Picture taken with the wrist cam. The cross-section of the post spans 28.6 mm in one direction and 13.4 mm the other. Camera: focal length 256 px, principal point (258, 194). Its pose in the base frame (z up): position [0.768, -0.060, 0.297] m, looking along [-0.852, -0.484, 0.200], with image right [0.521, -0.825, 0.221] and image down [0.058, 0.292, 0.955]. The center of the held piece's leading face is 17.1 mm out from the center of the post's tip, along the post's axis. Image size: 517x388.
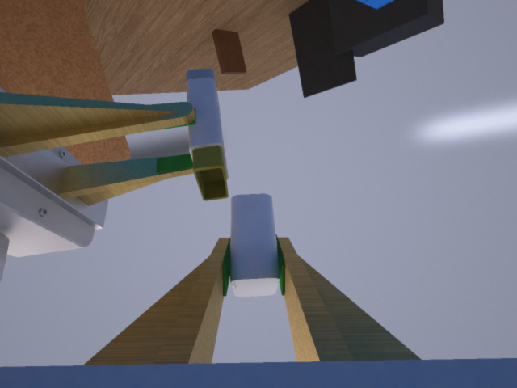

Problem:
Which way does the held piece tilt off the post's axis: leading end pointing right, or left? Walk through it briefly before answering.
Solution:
Leading end at (251, 212)
30 mm back along its center line: (254, 279)
If it were straight, that would be at (263, 278)
The difference has a component of 8.6 px left
At about 2.5 px/mm, that's 8.6 / 2.5 = 3.4 mm
Its rear end leans asin(3.4 / 30) = 7° that way, so its leading end points right
Final answer: Right
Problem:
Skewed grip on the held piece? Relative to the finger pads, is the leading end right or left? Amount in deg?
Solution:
Left, 2°
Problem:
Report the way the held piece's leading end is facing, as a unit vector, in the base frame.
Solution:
[-0.52, -0.46, -0.72]
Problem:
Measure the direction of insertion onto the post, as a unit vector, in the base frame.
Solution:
[-0.57, -0.35, -0.74]
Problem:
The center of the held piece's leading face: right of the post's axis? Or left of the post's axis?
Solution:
Right
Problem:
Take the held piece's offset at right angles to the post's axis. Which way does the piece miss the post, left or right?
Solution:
right
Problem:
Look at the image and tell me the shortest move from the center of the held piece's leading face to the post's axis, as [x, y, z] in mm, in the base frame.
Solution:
[-6.1, 15.2, -2.5]
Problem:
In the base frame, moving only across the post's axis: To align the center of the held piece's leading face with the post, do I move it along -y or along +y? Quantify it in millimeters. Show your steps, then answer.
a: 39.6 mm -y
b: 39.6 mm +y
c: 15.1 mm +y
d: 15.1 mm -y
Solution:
Move right ≈ -16.5 mm, along [0.42, -0.90, 0.11]
Move farther from the camera ≈ -1.1 mm, along [-0.71, -0.25, 0.66]
y: -16.5 × -0.9 + -1.1 × -0.25 = 15.1 mm
Final answer: c
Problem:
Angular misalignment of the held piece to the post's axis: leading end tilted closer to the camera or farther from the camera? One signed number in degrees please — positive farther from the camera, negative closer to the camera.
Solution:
0
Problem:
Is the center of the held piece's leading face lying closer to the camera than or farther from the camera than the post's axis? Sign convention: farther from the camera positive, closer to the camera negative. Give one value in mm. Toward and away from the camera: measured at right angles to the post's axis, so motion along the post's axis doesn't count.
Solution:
1.1
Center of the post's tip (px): (212, 184)
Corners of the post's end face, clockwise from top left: (192, 168), (223, 164), (228, 197), (203, 201)
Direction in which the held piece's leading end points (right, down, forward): [-0.05, -0.85, 0.52]
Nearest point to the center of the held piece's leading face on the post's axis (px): (215, 216)
